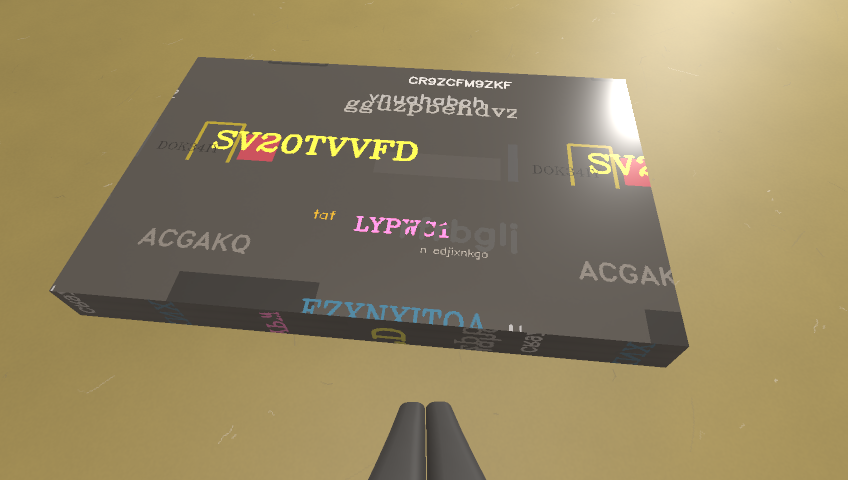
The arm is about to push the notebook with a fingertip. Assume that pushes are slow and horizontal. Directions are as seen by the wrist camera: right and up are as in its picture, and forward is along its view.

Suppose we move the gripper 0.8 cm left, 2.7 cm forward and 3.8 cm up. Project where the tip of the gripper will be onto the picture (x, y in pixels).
(396, 241)

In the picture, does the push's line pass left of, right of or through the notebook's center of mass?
Through it

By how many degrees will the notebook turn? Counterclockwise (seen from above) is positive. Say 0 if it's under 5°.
0

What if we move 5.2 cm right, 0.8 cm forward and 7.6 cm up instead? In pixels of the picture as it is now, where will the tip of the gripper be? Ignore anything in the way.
(643, 79)

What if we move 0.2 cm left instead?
(416, 415)

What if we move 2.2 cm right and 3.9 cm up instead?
(526, 237)

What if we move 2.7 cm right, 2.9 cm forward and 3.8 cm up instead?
(522, 243)
